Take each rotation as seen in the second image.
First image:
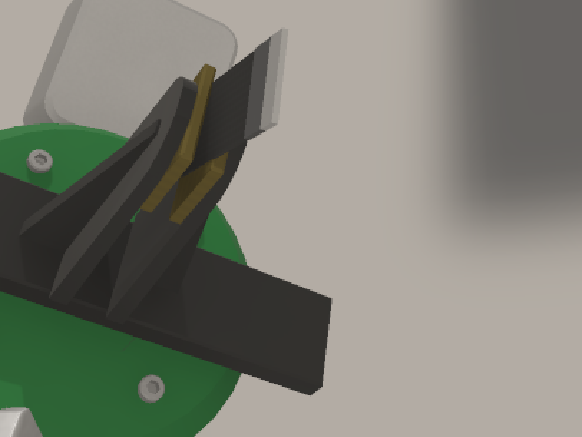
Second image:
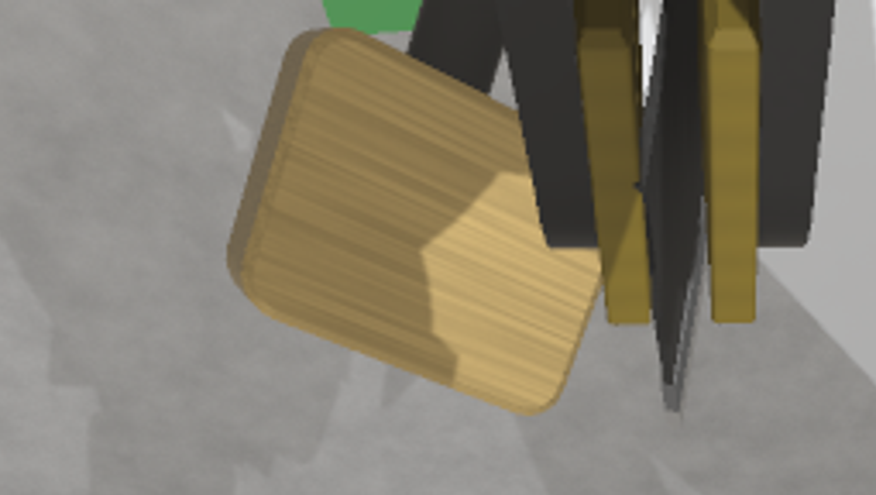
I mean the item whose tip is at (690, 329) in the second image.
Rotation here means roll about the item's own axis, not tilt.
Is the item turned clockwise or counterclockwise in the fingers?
clockwise
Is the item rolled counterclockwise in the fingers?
no
